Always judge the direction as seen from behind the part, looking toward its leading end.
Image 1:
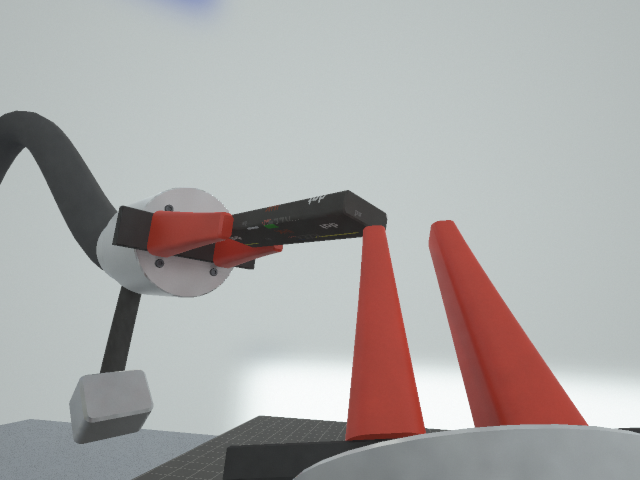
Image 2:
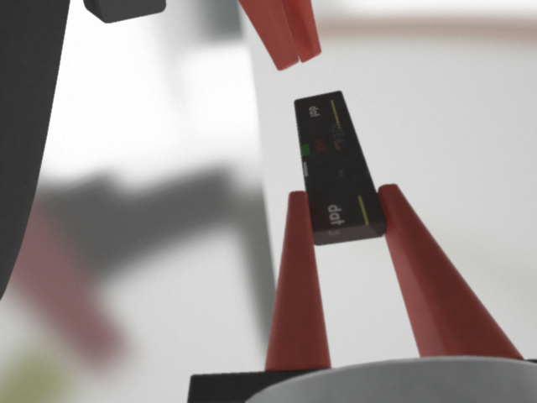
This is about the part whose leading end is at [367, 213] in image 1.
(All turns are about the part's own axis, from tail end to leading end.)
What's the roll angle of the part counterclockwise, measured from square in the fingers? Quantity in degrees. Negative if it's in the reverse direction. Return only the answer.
7
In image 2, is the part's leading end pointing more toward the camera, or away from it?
Away
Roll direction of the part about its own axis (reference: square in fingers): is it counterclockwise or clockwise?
Counterclockwise
